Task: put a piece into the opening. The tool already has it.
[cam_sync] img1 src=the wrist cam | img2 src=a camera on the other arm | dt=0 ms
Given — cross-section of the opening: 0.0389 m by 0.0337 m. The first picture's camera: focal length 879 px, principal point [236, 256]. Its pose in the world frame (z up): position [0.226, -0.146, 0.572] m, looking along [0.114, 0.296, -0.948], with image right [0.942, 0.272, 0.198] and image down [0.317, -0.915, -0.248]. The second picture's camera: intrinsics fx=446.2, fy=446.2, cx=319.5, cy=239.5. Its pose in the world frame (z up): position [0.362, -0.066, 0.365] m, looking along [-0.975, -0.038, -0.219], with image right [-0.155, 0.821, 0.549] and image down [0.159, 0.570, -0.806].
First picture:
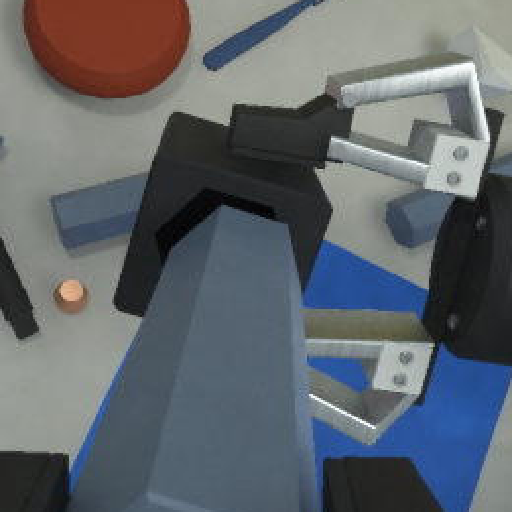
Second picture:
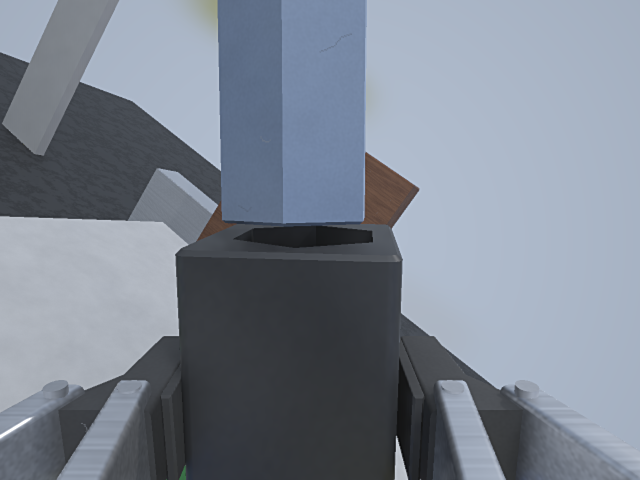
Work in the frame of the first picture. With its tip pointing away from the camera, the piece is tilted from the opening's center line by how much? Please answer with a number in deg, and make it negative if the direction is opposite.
0
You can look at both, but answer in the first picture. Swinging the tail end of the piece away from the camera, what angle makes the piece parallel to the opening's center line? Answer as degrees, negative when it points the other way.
0
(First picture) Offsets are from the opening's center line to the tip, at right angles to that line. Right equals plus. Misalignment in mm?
4.2 mm
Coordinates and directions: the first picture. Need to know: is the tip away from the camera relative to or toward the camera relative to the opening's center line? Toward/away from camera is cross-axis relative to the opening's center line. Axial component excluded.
away
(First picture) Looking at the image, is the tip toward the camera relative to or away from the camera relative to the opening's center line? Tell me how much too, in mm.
away, 3.1 mm
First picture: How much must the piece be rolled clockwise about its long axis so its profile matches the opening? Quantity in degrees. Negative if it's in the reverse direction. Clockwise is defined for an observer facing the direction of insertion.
0
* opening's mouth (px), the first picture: [221, 253]
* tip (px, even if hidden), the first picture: [236, 268]
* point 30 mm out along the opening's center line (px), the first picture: [221, 289]
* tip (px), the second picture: [298, 221]
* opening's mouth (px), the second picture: [307, 234]
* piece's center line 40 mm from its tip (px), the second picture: [297, 53]
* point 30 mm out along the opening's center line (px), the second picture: [307, 115]
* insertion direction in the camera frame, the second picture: [-0.01, 0.99, 0.16]
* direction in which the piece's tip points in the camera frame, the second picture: [0.00, 0.99, 0.10]
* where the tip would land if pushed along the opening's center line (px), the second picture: [298, 237]
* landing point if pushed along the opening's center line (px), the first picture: [236, 263]
